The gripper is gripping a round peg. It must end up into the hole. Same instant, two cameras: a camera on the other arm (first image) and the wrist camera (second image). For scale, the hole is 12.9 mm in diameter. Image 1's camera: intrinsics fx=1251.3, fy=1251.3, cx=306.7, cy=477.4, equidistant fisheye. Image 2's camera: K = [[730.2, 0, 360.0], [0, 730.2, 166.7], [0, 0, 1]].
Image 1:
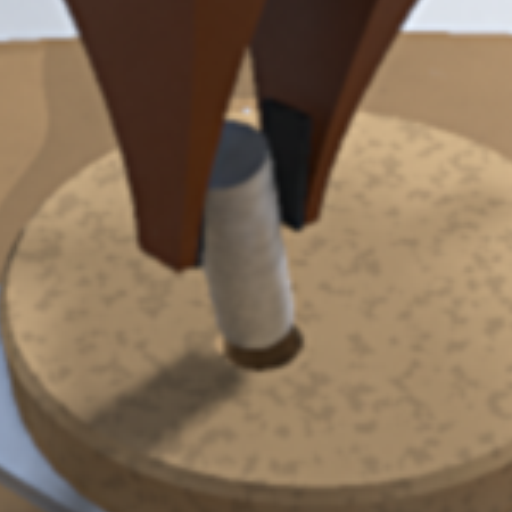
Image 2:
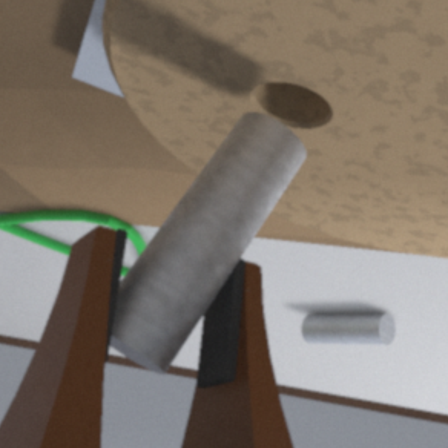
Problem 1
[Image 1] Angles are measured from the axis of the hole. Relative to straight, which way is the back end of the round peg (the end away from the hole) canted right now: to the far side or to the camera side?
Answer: Camera side

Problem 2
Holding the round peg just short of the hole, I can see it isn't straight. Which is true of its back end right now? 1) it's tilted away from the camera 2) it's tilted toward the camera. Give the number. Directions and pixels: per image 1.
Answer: 2

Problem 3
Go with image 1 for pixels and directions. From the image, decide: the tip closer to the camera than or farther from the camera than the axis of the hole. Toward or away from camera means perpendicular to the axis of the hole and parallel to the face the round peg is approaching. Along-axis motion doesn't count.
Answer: closer

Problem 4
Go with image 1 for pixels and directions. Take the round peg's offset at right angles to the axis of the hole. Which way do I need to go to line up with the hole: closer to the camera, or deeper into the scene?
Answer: Deeper into the scene.

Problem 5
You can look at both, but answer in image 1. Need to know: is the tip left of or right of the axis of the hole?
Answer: left

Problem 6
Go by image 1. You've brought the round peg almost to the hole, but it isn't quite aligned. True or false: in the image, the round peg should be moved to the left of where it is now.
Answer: False

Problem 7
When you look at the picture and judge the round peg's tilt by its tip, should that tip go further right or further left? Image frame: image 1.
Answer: The tip should go further left.

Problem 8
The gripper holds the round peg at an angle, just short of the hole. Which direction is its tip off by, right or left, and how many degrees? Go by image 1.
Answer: Right, 6 degrees
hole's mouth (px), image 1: [260, 342]
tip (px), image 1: [255, 315]
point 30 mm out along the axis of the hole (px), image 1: [259, 190]
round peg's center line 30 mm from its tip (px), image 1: [231, 198]
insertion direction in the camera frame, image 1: [-0.02, 0.68, 0.74]
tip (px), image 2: [273, 138]
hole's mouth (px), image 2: [291, 106]
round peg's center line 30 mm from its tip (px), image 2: [166, 292]
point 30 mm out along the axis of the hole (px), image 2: [247, 274]
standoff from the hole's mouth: 7 mm
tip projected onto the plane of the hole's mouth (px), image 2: [282, 103]
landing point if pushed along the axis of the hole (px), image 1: [255, 347]
